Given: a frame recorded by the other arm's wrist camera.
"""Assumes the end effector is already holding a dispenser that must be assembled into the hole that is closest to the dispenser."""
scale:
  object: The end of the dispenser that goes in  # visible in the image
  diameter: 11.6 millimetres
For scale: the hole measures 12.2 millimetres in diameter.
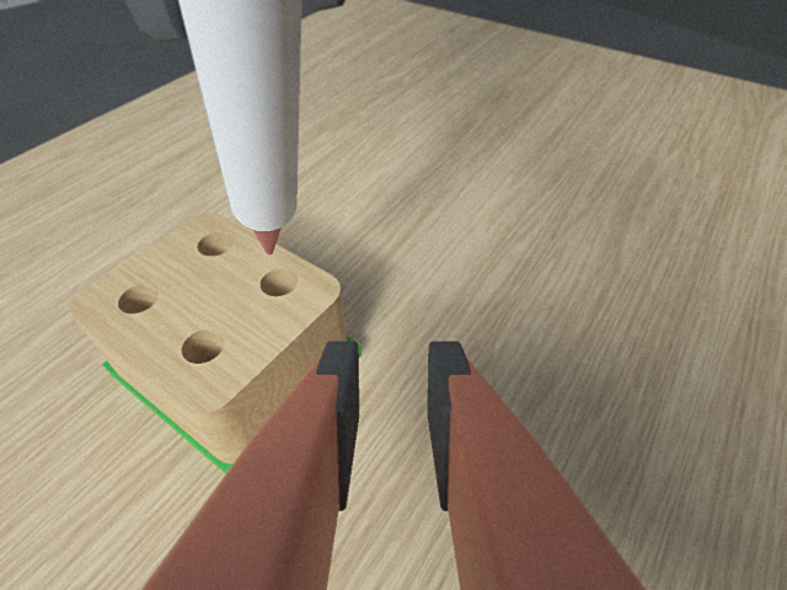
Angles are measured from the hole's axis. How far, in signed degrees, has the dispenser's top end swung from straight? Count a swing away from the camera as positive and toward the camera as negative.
-26°
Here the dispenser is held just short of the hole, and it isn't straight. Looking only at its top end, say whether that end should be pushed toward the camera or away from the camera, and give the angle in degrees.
Away from the camera, 26°
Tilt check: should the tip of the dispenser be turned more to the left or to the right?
right
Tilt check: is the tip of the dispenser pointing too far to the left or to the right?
left
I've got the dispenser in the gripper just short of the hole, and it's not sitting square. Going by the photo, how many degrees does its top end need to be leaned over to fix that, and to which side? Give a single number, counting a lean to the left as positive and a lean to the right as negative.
3°
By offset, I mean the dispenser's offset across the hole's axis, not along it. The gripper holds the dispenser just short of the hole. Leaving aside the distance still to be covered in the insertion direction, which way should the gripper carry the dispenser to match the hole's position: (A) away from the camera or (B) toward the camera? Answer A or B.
B
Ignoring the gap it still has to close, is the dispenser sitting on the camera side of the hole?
No
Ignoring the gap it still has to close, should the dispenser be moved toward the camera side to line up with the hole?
Yes
